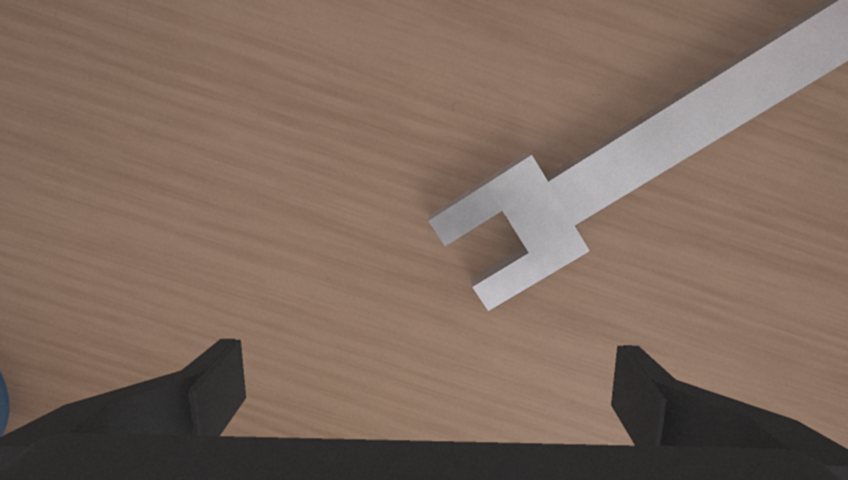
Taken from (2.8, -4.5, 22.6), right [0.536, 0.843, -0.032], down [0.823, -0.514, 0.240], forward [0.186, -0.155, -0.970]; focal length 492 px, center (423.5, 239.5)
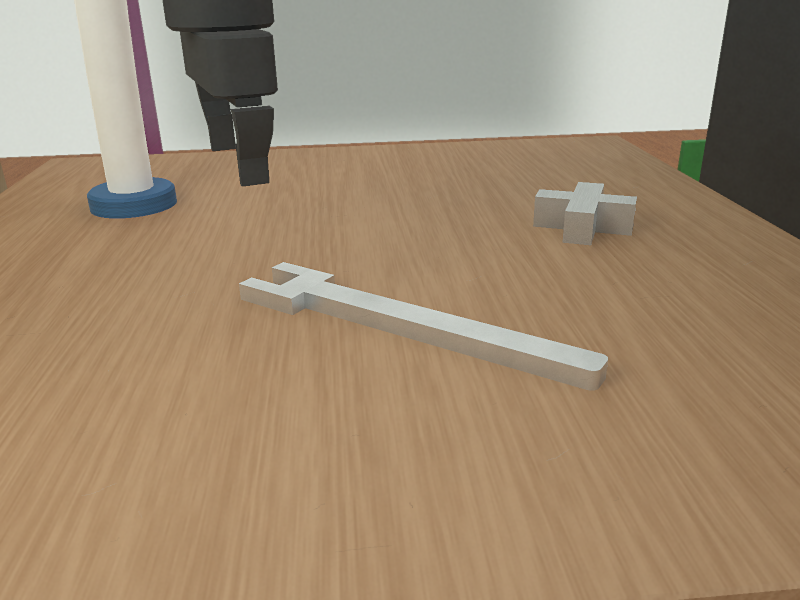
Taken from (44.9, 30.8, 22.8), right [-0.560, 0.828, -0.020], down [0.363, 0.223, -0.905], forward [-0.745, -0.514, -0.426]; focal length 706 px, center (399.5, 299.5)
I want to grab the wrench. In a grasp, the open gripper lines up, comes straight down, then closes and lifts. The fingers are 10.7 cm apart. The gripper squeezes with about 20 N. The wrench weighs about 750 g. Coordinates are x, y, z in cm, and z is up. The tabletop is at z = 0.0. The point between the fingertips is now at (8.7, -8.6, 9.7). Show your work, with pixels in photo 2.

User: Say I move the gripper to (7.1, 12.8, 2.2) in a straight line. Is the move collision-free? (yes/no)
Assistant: Path of the gripper's tip: (237, 165) to (501, 313)
Height above the table: 9.7 cm to 2.2 cm
Nothing is in the way.
Answer: yes
